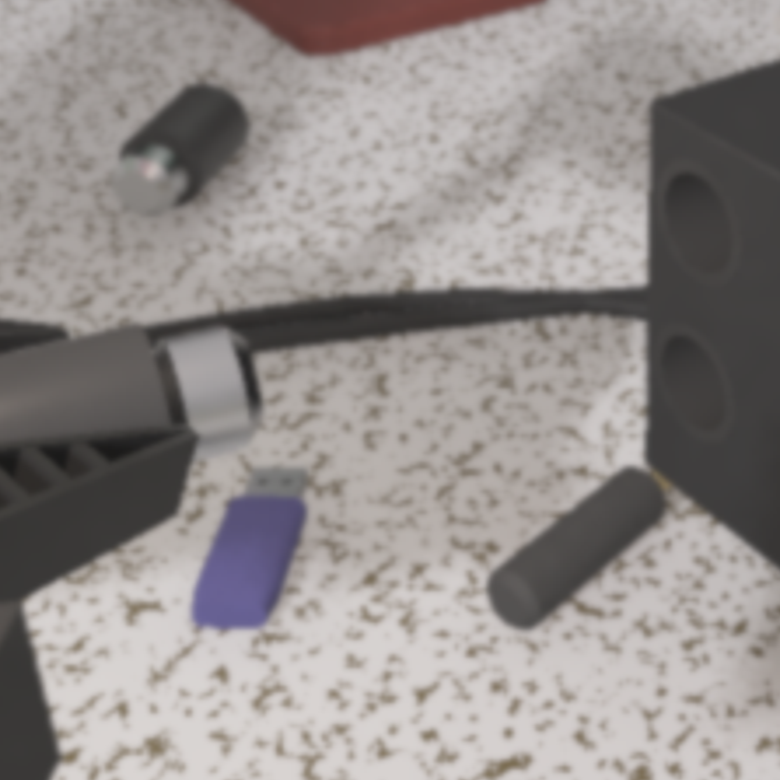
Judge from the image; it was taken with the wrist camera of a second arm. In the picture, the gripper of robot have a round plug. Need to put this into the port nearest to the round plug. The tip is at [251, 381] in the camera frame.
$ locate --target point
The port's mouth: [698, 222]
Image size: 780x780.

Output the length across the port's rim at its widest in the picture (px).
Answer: 106
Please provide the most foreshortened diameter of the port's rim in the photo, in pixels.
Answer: 60
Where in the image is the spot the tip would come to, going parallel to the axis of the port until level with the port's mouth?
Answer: [685, 215]
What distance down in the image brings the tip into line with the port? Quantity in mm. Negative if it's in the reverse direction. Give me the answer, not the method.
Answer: 2.2
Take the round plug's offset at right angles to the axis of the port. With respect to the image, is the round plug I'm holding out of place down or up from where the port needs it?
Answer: up
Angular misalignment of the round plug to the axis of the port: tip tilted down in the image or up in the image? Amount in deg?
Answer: 6° down
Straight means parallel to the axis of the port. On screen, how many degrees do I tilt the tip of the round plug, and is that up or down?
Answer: 6°, up
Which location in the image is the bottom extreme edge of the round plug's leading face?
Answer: [261, 423]
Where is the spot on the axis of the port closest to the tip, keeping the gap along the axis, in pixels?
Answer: [262, 392]
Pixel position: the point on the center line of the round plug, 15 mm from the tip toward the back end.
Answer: [148, 408]
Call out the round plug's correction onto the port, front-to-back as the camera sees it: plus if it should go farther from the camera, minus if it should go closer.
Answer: -2.8 mm
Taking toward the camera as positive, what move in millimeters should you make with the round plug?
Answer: 2.8 mm
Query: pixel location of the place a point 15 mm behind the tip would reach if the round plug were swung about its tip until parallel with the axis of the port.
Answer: [155, 418]
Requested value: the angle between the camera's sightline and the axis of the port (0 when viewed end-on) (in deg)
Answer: 56
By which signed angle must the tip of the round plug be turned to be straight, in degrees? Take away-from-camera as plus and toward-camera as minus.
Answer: +9°
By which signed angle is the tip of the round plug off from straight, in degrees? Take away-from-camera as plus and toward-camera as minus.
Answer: -9°
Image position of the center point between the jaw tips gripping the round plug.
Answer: [116, 415]
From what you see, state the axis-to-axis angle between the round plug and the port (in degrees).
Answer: 11
